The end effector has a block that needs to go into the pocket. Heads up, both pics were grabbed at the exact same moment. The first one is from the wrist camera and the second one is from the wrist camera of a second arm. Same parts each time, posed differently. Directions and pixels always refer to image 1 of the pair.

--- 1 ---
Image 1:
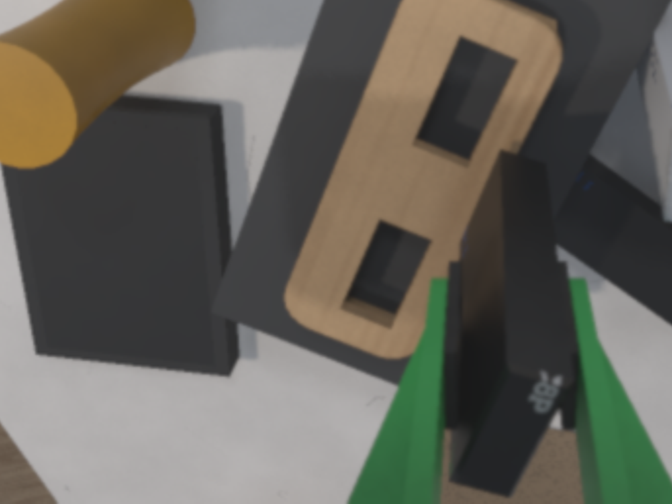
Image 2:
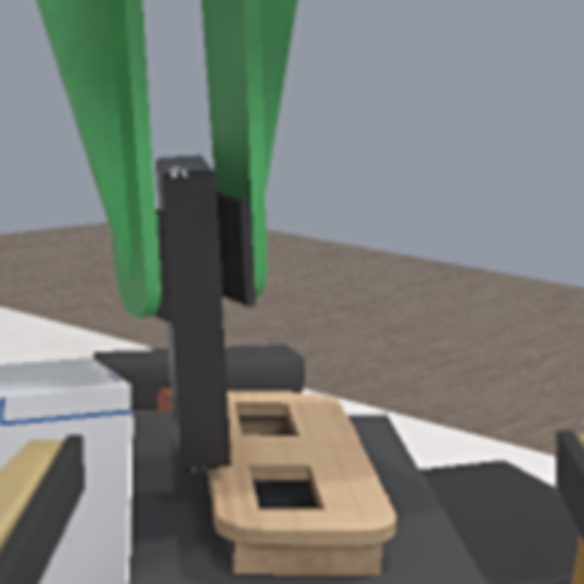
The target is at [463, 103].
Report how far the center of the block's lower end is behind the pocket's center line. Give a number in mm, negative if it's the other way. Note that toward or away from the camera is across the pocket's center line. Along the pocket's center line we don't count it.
20.6

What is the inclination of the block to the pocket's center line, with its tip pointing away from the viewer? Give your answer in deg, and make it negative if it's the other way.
0

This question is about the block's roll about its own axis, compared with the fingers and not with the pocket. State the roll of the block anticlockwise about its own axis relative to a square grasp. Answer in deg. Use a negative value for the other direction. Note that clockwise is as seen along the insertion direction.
-20

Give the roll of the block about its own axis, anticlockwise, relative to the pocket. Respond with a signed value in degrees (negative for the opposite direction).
2
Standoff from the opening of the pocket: 1.9 mm

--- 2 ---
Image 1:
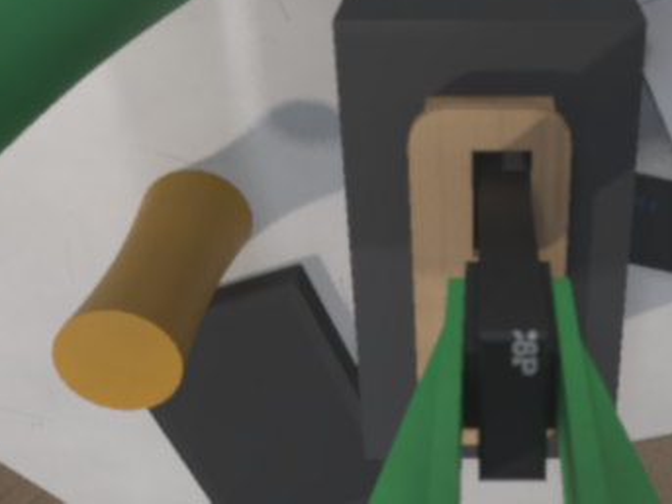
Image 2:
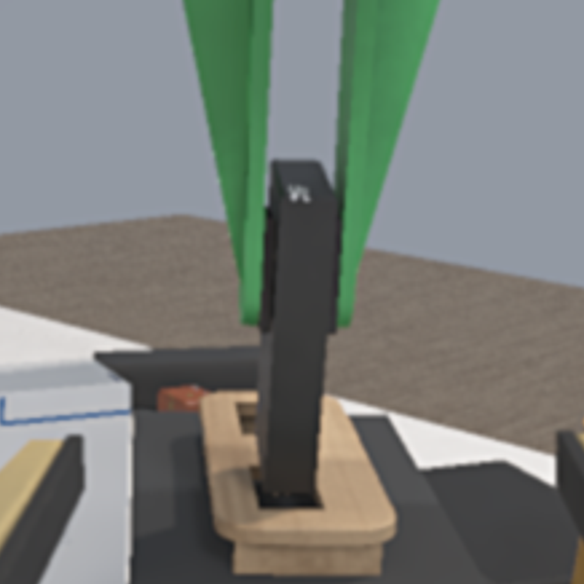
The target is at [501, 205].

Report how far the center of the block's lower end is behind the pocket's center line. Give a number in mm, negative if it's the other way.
2.4

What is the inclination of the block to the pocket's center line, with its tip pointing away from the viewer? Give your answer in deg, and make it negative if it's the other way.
9

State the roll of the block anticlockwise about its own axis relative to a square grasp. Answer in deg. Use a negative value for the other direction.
0

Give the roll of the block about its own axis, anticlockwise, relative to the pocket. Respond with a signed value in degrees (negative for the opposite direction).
0
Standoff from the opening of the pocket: 3.4 mm
